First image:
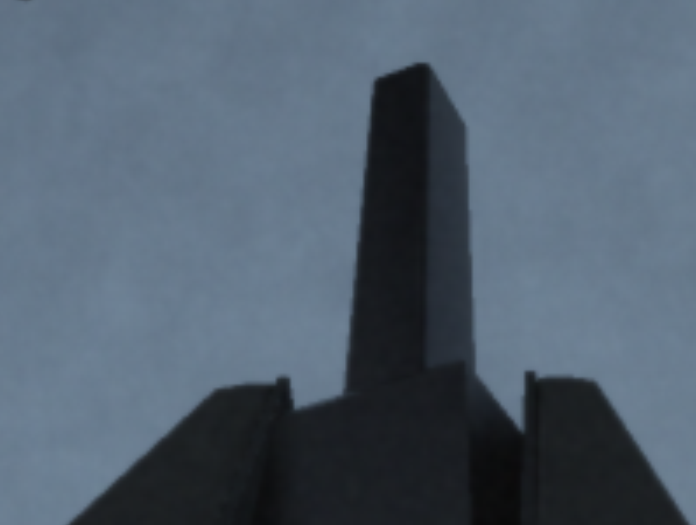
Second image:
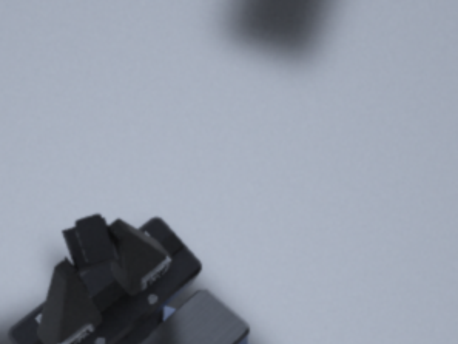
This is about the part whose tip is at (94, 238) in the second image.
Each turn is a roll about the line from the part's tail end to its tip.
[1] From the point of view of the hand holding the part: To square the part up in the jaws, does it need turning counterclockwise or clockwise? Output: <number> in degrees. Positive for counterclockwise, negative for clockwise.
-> -19
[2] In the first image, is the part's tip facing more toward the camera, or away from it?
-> Away
